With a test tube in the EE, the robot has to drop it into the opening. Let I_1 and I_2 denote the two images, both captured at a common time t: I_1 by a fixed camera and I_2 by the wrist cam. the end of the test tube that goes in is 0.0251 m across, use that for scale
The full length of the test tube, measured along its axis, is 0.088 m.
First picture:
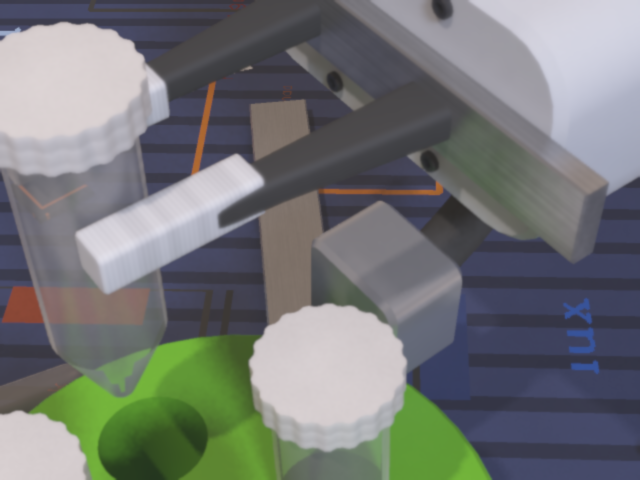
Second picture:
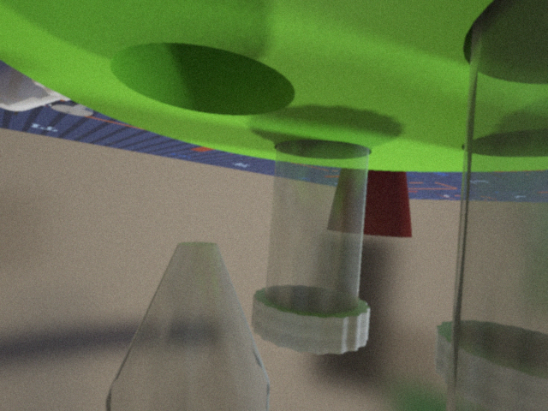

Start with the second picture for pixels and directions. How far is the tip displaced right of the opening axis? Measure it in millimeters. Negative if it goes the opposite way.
0.5
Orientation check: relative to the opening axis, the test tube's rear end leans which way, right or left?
Right
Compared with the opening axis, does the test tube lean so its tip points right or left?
Left
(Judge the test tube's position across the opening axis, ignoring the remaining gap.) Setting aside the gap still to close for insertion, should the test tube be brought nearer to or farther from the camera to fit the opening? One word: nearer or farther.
nearer
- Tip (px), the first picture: (121, 386)
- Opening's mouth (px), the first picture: (152, 440)
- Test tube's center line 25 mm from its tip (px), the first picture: (106, 315)
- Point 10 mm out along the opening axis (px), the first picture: (147, 415)
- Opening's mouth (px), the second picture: (207, 88)
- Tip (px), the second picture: (197, 243)
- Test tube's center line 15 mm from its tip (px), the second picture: (194, 336)
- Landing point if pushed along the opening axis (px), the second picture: (210, 98)
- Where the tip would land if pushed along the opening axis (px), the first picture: (137, 448)
